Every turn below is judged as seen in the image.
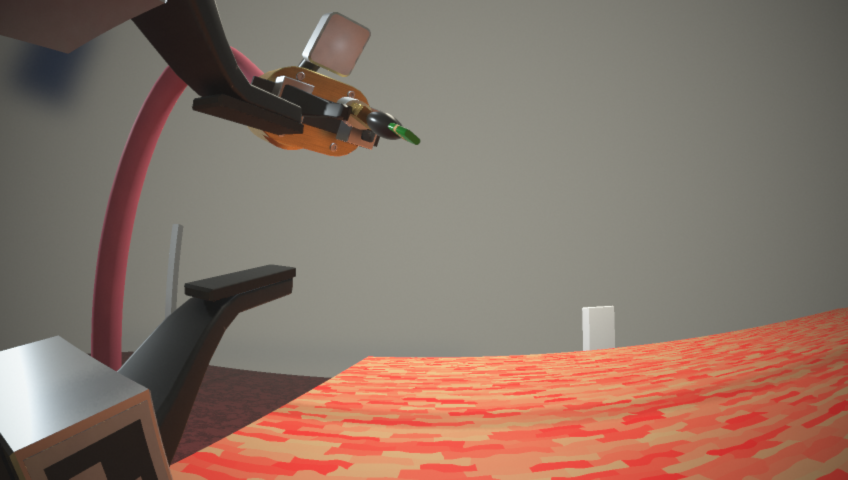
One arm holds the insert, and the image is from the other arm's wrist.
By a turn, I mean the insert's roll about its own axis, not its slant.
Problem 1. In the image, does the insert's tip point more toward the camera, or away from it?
toward

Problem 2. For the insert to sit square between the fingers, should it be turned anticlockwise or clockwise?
anticlockwise

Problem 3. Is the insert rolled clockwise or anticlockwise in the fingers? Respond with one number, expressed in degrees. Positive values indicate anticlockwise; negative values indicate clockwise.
-17
